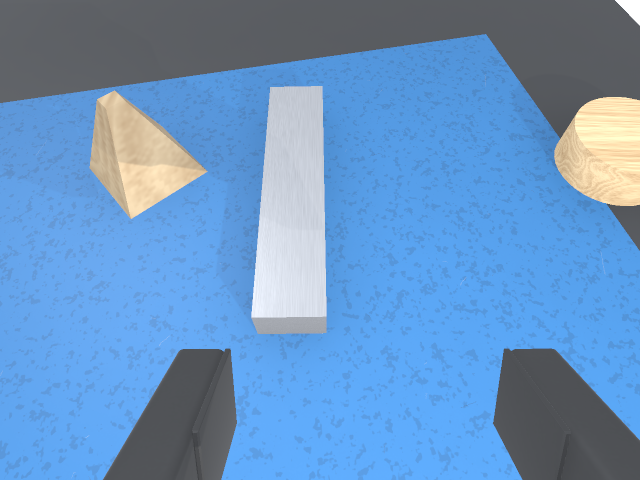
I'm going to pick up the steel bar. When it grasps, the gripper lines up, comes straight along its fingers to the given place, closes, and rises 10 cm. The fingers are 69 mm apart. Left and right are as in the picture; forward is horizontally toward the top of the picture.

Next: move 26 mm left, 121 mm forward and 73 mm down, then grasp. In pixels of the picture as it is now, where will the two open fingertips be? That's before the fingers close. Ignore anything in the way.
(235, 194) and (358, 194)

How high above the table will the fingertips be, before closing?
13 mm

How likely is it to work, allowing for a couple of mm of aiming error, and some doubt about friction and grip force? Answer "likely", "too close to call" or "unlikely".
likely

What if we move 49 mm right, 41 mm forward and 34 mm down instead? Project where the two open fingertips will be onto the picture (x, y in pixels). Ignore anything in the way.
(390, 295) and (572, 295)
